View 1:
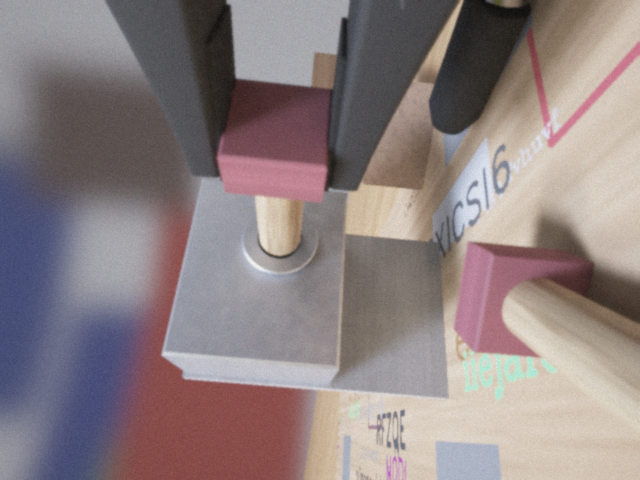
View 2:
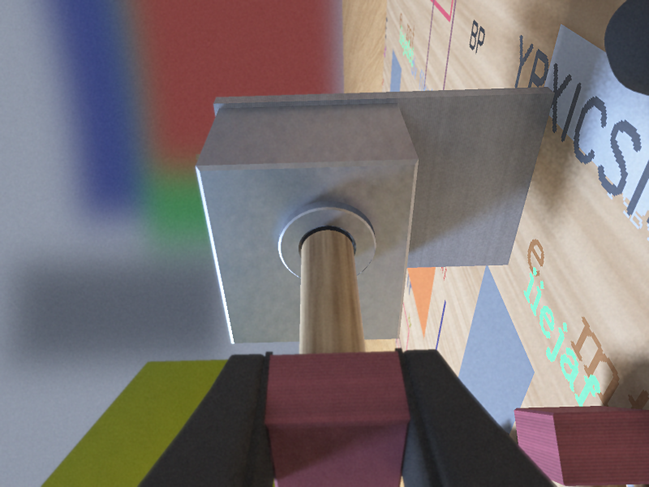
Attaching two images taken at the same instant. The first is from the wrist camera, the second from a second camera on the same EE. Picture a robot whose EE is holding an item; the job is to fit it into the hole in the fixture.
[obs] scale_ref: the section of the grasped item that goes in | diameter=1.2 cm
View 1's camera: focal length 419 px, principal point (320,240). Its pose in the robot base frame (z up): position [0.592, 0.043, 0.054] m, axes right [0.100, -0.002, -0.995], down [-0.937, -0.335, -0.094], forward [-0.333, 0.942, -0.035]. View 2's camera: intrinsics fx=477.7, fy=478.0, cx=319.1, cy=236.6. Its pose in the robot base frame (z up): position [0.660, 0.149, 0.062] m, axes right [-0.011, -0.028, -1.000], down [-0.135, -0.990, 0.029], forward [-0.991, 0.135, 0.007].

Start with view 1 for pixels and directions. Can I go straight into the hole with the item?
Yes. It's lined up and straight, so push it straight in.
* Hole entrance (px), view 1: (280,238)
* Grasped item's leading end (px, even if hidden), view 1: (280,237)
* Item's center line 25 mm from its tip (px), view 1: (279,192)
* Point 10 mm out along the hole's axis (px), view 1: (279,222)
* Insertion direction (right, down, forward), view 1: [-0.07, 0.43, 0.90]
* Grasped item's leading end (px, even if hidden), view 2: (327,249)
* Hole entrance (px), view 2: (327,249)
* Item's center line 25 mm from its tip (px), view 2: (331,331)
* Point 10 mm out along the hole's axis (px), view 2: (328,277)
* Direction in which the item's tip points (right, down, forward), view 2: [-0.02, -0.60, 0.80]
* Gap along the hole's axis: 0.2 mm
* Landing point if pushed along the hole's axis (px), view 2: (327,249)
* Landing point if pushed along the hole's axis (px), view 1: (280,238)

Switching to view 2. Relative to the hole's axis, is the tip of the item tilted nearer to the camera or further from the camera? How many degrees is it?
0°

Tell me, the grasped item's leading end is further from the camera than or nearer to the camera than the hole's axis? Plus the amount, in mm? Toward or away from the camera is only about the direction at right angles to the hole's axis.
0.0 mm
